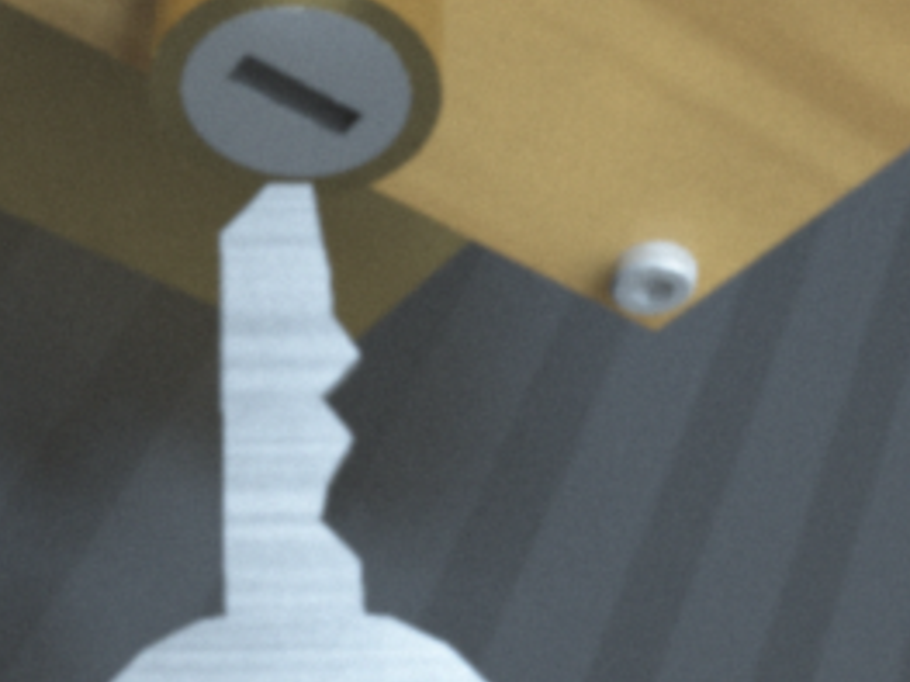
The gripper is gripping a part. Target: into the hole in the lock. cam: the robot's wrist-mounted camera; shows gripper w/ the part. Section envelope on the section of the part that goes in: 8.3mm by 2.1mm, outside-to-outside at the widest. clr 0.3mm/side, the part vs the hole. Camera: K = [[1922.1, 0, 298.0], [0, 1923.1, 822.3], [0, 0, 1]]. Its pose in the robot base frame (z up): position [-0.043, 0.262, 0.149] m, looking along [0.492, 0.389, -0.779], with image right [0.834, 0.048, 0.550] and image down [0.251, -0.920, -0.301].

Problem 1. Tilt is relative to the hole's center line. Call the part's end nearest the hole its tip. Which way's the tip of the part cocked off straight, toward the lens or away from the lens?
Toward
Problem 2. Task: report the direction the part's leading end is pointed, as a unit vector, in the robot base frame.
[-0.24, 0.94, 0.26]
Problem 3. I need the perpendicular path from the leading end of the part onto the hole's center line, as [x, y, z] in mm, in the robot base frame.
[0.0, 0.0, 0.0]
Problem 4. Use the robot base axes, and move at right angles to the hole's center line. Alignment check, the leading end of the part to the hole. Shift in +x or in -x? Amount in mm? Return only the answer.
0.0 mm
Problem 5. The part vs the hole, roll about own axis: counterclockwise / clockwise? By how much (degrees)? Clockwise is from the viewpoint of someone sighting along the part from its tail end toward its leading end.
counterclockwise, 34°
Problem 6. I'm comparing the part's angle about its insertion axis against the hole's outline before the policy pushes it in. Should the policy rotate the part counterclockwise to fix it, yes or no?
No.
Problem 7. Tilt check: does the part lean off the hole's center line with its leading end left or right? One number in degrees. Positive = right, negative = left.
-4
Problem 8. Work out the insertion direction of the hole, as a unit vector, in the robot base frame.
[0.00, 1.00, 0.00]
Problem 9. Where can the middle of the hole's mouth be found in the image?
(295, 96)
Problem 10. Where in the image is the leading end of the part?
(290, 191)
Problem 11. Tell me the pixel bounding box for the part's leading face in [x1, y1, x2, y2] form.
[269, 184, 310, 197]
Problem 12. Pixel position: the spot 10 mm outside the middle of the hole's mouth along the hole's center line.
(287, 223)
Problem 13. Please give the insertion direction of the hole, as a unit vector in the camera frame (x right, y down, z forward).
[0.05, -0.92, 0.39]
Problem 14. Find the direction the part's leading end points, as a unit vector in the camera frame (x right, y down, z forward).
[-0.01, -1.00, 0.05]
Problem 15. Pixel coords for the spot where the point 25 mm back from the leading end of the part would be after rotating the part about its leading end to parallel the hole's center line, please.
(268, 543)
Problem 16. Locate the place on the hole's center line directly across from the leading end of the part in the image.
(289, 191)
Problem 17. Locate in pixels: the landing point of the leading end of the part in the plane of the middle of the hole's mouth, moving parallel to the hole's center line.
(296, 96)
